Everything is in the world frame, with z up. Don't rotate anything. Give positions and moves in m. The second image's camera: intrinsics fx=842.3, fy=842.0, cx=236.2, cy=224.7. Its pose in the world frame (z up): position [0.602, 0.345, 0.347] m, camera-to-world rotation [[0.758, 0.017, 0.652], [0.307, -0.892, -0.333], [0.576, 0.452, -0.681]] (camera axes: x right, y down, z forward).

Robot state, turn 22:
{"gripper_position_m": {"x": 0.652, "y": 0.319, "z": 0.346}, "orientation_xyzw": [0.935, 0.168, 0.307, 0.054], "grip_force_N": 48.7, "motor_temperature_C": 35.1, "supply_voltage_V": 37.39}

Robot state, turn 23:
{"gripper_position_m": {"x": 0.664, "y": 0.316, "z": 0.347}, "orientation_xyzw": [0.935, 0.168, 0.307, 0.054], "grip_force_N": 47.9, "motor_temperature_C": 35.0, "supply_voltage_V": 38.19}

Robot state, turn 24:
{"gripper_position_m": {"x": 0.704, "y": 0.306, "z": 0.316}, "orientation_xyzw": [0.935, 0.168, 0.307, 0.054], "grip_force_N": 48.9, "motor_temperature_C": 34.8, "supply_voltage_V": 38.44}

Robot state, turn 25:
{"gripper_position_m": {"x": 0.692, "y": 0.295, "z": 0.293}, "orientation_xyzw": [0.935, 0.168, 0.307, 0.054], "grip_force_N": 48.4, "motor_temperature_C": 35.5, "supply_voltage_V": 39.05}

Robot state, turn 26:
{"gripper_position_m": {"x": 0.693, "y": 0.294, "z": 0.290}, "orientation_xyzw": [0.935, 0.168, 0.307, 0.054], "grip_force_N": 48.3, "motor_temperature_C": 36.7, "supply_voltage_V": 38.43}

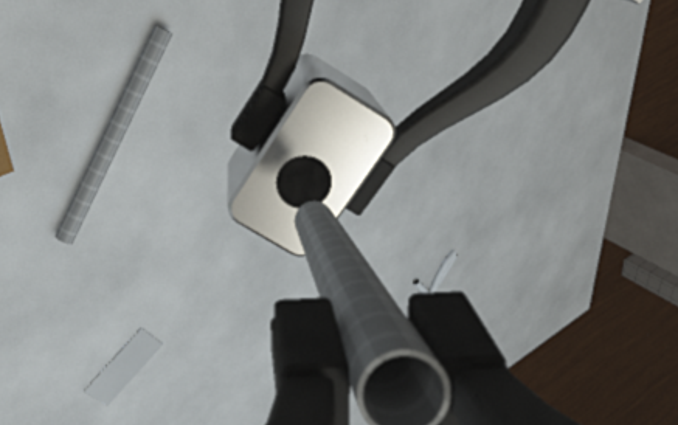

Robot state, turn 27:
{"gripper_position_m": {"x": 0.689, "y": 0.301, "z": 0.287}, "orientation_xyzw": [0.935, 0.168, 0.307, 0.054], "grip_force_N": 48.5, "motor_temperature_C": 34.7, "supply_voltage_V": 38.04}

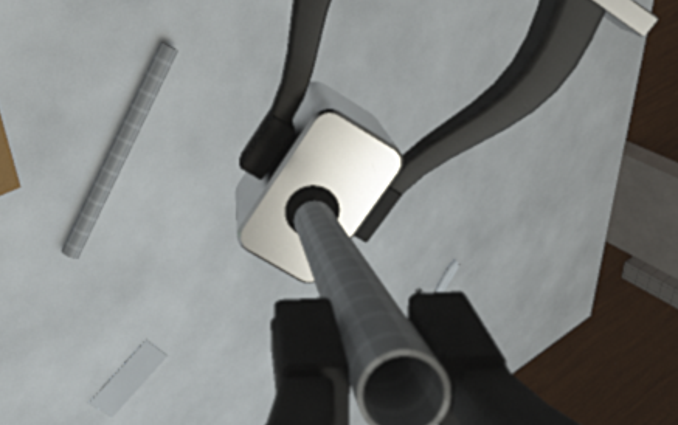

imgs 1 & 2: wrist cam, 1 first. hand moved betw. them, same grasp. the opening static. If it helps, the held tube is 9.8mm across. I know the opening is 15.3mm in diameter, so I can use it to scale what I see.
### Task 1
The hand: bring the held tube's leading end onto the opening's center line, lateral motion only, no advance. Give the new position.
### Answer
{"x": 0.692, "y": 0.296, "z": 0.289}
